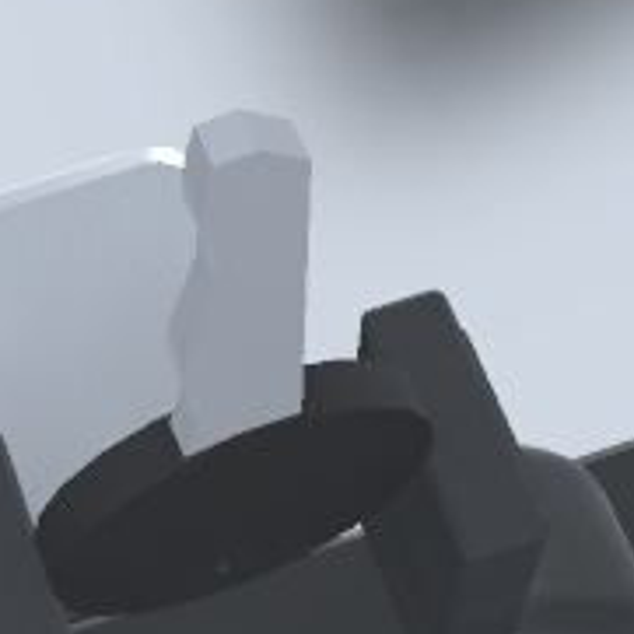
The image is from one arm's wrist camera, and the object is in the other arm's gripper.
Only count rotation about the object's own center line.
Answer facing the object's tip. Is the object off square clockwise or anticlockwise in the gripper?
anticlockwise

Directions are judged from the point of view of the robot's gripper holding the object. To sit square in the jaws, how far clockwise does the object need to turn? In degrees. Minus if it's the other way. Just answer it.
-3.3

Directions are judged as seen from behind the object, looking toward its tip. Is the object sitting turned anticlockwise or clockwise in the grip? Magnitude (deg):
clockwise, 3.3°

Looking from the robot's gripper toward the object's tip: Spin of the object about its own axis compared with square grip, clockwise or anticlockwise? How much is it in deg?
clockwise, 3.3°

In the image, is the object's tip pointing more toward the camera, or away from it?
toward
